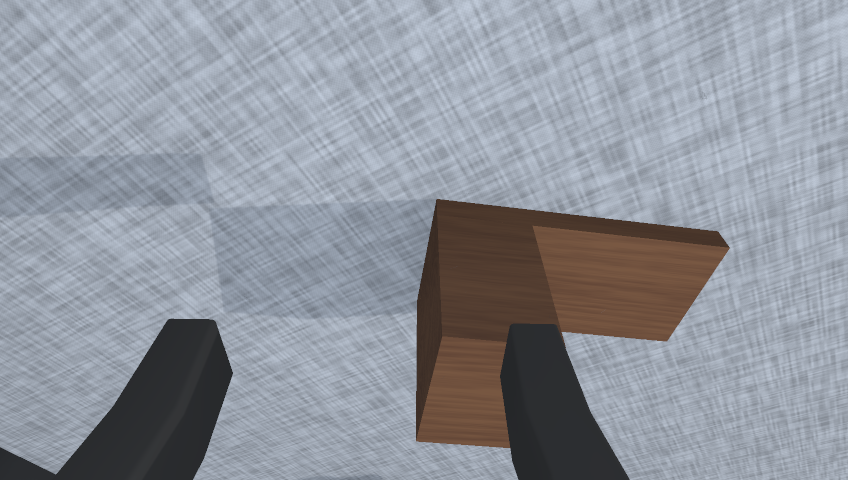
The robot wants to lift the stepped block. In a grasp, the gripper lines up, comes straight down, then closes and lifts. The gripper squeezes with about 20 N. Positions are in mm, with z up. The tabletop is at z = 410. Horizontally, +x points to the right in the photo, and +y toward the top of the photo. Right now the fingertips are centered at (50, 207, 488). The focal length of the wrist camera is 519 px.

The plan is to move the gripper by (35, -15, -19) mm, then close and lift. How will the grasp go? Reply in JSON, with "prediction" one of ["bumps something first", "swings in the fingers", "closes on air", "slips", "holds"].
{"prediction": "holds"}
